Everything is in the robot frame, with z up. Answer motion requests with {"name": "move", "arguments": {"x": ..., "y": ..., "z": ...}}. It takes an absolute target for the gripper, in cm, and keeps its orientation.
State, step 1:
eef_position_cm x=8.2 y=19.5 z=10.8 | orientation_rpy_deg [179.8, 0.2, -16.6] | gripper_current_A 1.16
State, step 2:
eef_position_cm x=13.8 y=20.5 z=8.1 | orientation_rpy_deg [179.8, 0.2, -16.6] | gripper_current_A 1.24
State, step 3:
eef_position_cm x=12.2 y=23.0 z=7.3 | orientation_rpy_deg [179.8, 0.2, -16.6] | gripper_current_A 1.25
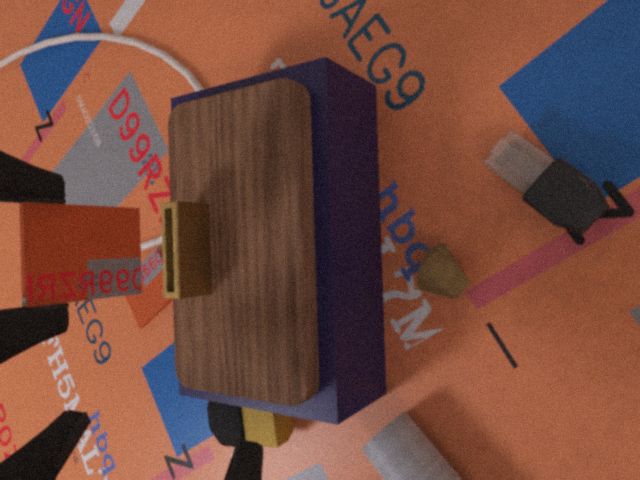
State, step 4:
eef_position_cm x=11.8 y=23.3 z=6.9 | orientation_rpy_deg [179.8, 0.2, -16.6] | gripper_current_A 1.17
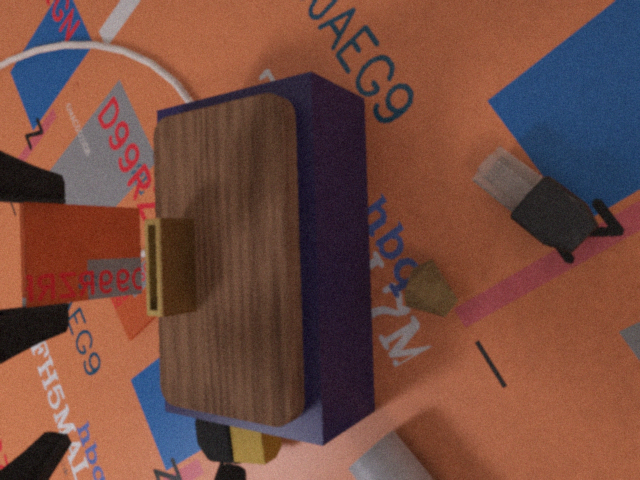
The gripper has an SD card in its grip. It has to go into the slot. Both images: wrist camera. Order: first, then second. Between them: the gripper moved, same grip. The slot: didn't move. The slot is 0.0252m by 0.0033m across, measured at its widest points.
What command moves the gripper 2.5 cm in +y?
{"name": "move", "arguments": {"x": 11.8, "y": 25.8, "z": 6.9}}
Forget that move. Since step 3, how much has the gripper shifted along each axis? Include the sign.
x=-0.4 y=0.3 z=-0.4
